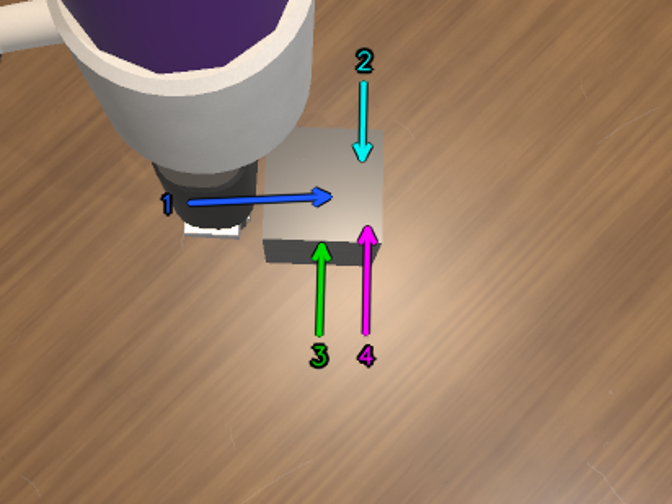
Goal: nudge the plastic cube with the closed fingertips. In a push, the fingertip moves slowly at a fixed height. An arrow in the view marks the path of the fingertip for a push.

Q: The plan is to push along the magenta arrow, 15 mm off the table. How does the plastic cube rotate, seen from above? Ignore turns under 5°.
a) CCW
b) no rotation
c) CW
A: a
